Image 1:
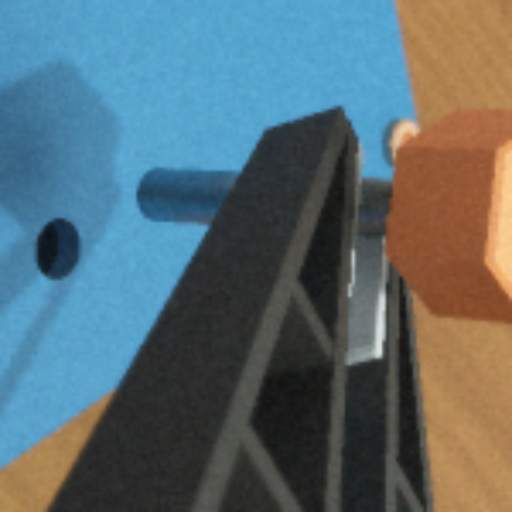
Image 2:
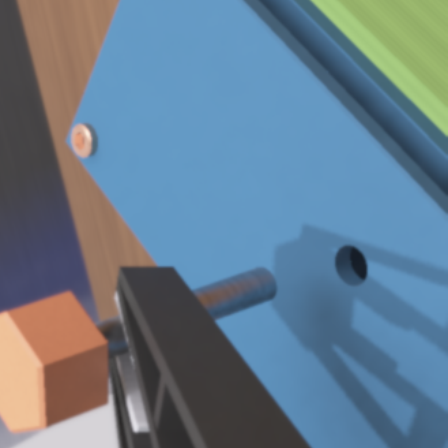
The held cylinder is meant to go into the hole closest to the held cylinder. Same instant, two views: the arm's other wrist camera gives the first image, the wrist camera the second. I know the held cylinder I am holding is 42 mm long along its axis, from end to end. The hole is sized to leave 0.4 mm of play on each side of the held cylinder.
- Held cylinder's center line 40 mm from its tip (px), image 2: (17, 371)
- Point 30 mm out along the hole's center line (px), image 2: (174, 319)
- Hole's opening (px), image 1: (58, 249)
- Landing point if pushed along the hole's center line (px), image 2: (319, 267)

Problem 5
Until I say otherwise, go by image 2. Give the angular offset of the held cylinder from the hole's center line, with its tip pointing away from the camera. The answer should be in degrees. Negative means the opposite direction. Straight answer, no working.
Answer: 0.0
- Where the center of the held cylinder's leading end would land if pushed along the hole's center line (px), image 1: (74, 189)
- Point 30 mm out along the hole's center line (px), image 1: (318, 272)

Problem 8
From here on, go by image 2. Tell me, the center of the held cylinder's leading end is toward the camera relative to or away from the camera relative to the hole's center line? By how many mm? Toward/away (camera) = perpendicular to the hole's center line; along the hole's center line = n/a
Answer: Away, 5.7 mm

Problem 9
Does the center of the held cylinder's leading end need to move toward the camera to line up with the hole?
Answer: Yes

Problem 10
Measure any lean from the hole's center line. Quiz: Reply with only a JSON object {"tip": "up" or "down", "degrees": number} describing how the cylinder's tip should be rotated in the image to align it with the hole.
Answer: {"tip": "down", "degrees": 2.3}
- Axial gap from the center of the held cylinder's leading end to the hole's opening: 10.2 mm
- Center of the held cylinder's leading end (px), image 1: (156, 194)
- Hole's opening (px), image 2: (351, 265)
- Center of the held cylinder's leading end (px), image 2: (263, 283)
